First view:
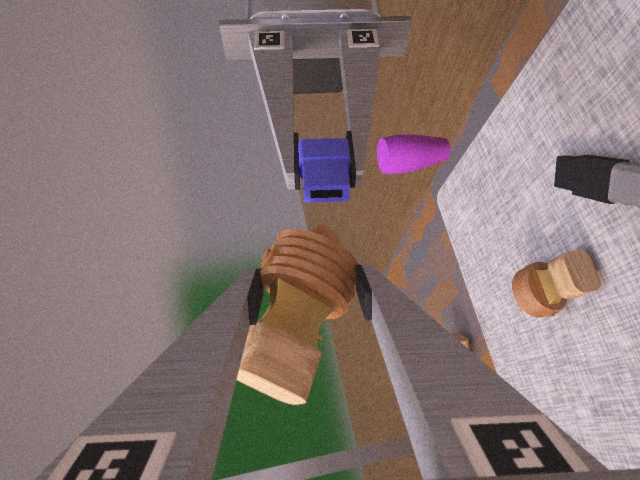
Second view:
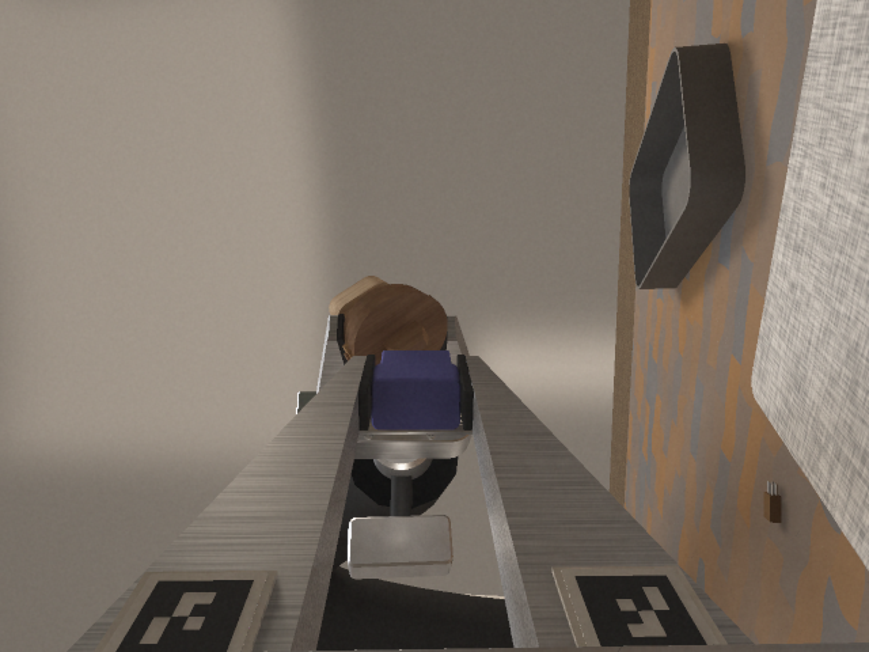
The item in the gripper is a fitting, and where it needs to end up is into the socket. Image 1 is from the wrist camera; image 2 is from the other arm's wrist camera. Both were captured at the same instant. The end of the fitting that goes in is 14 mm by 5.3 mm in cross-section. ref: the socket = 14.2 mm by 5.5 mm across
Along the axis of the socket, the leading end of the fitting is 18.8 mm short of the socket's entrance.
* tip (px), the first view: [328, 229]
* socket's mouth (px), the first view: [326, 193]
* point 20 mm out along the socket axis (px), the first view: [328, 231]
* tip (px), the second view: [416, 348]
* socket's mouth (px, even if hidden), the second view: [416, 368]
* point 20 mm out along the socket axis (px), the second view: [416, 347]
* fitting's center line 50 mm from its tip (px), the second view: [372, 313]
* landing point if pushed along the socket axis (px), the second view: [416, 368]
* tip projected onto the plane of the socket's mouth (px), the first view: [326, 193]
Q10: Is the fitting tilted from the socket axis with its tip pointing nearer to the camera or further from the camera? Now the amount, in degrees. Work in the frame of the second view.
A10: nearer, 1°
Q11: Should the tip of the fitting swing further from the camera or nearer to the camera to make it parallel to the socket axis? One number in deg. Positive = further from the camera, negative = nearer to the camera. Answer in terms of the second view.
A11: 1
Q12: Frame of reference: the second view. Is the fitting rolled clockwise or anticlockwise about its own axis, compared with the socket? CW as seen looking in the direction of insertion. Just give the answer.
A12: clockwise
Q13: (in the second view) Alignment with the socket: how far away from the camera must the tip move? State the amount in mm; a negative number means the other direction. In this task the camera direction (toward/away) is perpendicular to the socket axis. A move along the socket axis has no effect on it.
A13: 0
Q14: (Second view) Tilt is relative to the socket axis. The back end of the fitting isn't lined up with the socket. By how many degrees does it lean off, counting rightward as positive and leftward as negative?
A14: -21°
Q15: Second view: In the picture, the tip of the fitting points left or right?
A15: right
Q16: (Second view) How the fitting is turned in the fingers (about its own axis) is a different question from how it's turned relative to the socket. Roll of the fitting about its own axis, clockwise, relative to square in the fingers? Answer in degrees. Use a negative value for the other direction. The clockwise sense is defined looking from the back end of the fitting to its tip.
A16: 29
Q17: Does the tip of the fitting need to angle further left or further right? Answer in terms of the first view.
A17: Further left
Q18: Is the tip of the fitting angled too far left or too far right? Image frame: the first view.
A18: Too far right
